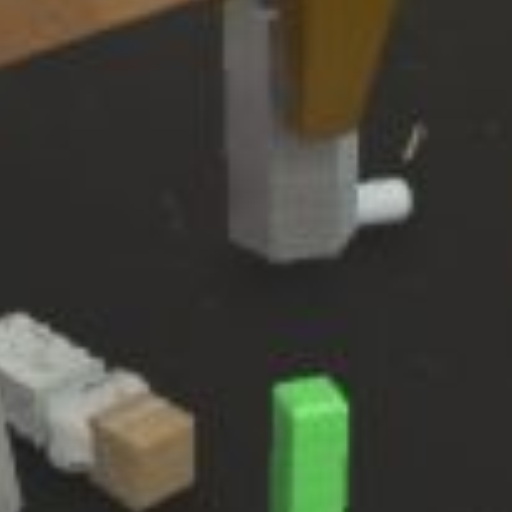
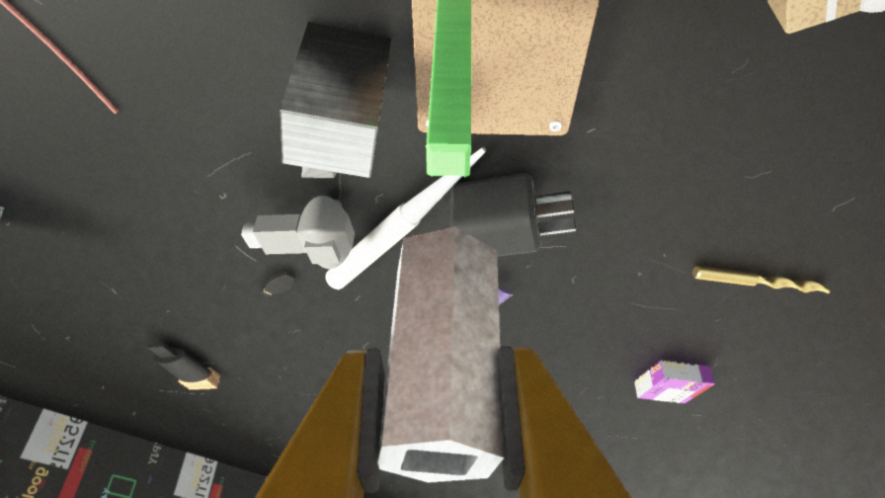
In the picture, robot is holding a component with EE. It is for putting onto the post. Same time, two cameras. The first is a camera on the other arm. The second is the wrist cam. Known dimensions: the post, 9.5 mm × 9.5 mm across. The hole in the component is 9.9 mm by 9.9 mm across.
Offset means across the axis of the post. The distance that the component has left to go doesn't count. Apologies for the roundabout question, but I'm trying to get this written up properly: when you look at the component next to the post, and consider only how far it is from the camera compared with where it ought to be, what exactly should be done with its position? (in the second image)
Move it farther from the camera
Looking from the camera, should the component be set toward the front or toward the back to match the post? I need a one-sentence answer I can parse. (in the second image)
It should be set toward the back.
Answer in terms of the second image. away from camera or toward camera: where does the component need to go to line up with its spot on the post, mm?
away from camera, 4 mm
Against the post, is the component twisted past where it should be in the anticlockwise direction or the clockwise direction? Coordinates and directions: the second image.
clockwise
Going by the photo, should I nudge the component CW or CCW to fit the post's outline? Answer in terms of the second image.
Nudge it 9.5° CCW.
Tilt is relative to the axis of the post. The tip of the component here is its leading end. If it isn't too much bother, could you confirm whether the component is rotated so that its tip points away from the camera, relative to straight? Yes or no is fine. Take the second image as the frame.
Yes
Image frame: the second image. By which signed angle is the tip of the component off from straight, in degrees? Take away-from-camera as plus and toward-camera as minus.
+2.0°
